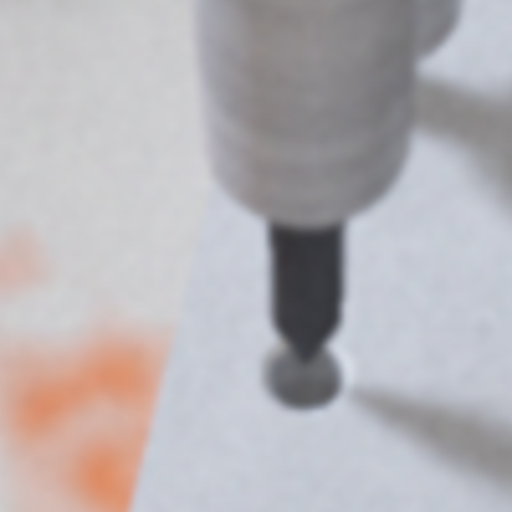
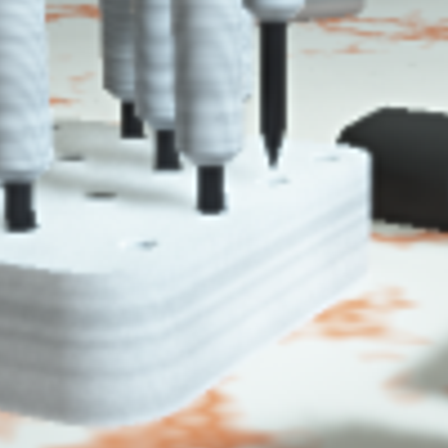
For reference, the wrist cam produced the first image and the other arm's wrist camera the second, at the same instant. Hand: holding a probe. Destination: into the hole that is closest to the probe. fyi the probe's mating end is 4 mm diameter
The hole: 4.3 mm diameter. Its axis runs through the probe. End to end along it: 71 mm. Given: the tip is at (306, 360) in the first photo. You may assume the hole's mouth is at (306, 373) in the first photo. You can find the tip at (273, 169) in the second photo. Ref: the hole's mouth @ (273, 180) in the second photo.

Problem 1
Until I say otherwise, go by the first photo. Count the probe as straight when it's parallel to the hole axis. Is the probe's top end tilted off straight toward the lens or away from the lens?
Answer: Toward the lens, 3 degrees.
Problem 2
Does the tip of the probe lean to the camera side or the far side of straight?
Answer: It leans to the far side, by 3°.
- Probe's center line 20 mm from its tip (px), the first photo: (306, 185)
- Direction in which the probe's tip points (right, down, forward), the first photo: [0.00, 0.26, 0.97]
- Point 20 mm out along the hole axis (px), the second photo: (271, 51)
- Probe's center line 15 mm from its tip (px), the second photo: (272, 72)
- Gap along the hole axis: 2 mm
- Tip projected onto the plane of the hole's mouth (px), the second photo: (273, 180)
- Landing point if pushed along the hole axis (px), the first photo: (306, 374)
